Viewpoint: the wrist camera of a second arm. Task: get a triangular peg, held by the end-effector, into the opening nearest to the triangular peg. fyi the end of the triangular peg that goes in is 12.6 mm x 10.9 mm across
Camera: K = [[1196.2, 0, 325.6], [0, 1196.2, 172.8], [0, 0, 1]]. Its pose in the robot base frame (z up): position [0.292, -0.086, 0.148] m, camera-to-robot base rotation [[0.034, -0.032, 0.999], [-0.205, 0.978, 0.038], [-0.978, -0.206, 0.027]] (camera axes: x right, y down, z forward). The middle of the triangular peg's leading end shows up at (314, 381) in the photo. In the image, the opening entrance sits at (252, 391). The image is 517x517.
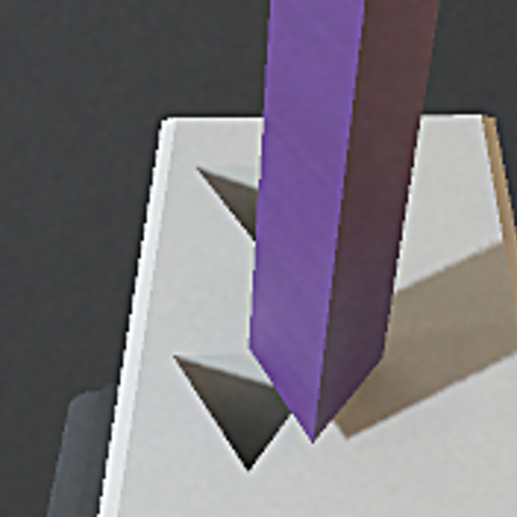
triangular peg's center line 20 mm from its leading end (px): (334, 209)
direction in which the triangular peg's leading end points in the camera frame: [-0.08, 0.80, 0.60]
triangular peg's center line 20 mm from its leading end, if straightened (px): (312, 217)
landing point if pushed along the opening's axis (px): (315, 391)
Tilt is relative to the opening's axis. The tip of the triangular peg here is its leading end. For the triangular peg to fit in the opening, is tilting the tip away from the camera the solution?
Yes
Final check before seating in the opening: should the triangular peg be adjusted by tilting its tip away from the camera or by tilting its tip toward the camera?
It should be adjusted by tilting its tip 2.8° away from the camera.
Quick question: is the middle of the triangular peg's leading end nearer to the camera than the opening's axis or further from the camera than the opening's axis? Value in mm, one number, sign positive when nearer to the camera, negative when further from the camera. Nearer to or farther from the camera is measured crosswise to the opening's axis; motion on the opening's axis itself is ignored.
0
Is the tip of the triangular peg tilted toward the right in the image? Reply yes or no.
no
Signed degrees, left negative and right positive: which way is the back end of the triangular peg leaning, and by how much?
+5.3°
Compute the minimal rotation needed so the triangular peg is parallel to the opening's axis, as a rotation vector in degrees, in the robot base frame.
[-4, 2, -4]
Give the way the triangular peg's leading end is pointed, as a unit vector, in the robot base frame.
[0.57, 0.82, -0.07]
